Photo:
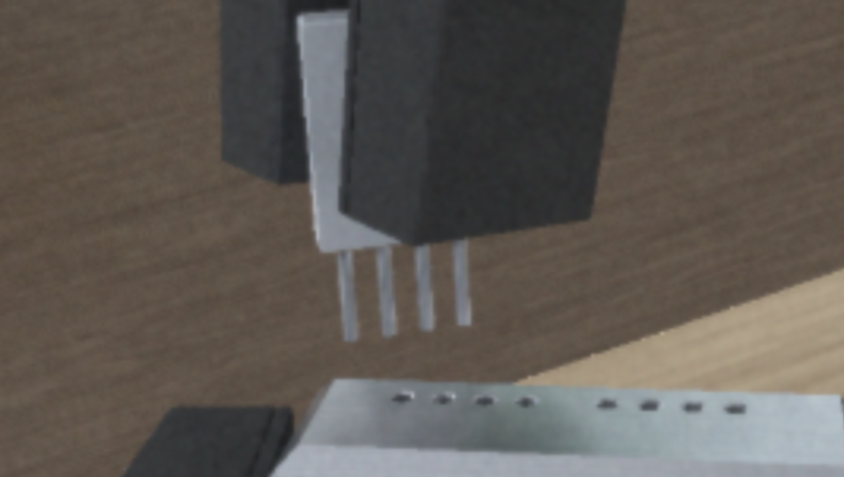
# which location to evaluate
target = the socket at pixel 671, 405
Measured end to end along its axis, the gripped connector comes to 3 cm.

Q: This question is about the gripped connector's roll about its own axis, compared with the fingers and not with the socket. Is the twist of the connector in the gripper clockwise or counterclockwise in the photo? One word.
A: clockwise
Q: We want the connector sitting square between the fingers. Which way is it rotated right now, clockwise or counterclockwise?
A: Right now it's rotated clockwise, by 26°.
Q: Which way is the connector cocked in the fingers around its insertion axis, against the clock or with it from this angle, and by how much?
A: With the clock, 26°
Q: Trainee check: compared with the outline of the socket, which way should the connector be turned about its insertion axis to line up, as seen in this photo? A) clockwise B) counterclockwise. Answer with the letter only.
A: A
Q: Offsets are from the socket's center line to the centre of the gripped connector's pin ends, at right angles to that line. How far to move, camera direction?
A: 16 mm toward the camera.
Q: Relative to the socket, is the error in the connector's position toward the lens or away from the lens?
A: Away from the lens
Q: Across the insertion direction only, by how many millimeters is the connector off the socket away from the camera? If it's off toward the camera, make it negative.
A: +16 mm
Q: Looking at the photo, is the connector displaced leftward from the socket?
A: Yes
